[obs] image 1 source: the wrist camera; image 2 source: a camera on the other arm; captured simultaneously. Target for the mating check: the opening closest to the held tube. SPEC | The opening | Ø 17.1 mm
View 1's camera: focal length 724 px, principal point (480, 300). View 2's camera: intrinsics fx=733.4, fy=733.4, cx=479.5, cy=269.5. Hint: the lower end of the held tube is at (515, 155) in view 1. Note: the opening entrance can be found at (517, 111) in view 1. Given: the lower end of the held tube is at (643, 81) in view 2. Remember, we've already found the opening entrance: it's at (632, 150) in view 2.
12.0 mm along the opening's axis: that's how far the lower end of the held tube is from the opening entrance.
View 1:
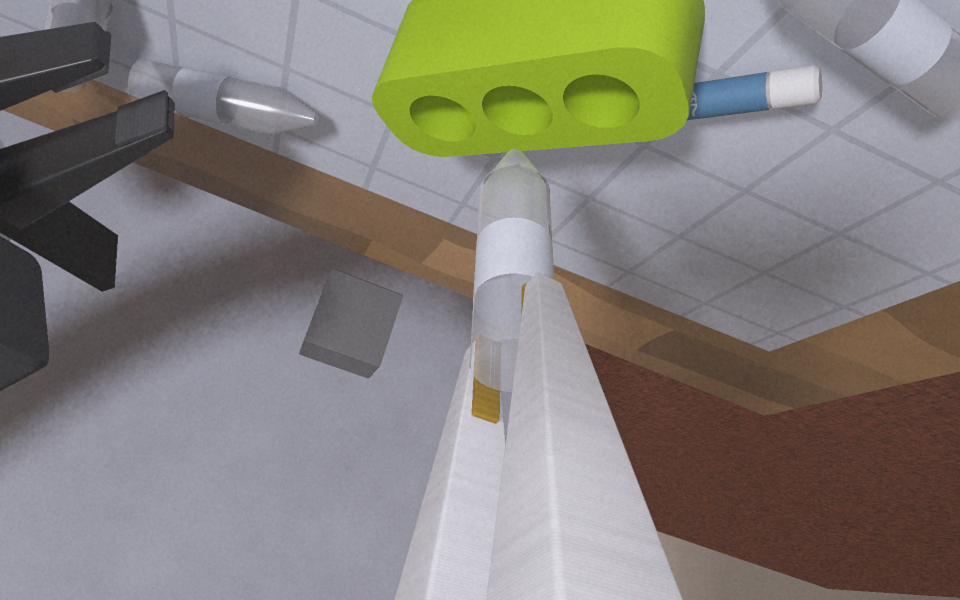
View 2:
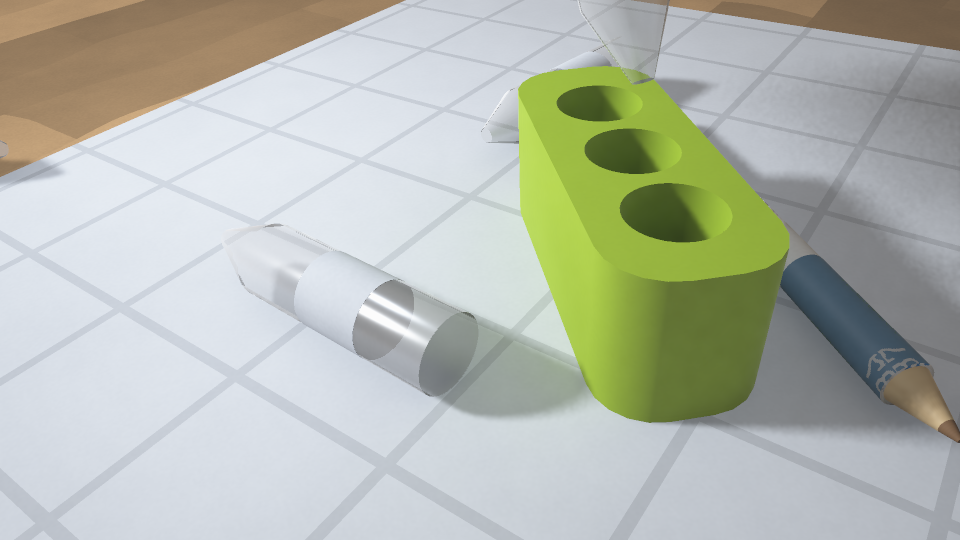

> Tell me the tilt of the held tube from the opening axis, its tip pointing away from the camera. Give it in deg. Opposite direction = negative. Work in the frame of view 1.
20

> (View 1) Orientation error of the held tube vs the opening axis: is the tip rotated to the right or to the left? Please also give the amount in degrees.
left, 9°
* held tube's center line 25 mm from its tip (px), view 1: (514, 229)
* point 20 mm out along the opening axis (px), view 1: (496, 180)
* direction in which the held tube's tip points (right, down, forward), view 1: [0.04, -0.74, 0.67]
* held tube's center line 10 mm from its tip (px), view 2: (630, 22)
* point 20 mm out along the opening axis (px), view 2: (642, 39)
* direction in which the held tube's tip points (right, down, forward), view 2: [0.28, 0.90, 0.33]
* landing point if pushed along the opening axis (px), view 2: (637, 144)
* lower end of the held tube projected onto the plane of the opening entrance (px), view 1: (526, 115)
